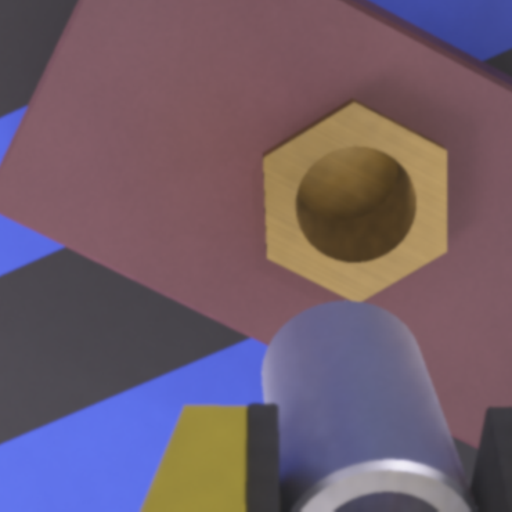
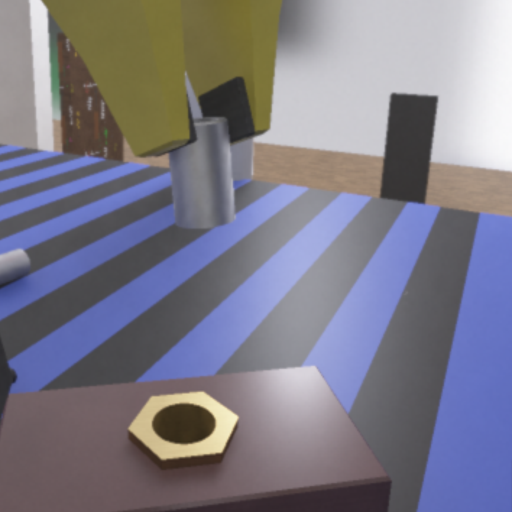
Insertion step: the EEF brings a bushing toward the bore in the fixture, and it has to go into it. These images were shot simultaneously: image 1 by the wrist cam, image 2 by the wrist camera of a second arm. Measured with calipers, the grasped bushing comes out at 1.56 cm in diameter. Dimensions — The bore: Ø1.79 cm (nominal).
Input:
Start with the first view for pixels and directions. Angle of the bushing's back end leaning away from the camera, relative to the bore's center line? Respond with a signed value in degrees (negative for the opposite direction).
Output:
+7
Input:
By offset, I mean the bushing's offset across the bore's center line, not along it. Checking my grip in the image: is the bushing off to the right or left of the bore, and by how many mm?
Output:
Left, 6.2 mm
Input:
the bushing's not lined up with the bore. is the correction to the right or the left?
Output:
to the right
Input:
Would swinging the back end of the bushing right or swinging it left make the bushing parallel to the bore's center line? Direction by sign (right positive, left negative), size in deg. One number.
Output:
-1
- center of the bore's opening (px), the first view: (356, 205)
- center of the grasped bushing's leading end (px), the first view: (342, 372)
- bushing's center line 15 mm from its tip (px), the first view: (363, 465)
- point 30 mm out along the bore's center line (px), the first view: (377, 273)
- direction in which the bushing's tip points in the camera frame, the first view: [-0.04, -0.36, 0.93]
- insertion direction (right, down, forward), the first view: [0.00, -0.25, 0.97]
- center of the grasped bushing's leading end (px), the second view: (205, 220)
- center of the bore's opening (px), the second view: (184, 422)
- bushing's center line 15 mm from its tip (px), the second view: (200, 163)
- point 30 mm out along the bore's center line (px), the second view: (185, 325)
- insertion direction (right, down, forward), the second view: [-0.02, 0.96, 0.27]
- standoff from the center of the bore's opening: 57.9 mm
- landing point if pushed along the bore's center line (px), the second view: (201, 413)
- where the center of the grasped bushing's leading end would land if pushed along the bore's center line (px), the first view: (313, 207)
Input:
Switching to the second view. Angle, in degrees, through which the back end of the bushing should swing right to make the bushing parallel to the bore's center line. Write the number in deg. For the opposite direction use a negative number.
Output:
+6
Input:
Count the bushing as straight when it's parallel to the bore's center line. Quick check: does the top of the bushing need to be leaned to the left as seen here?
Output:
No.
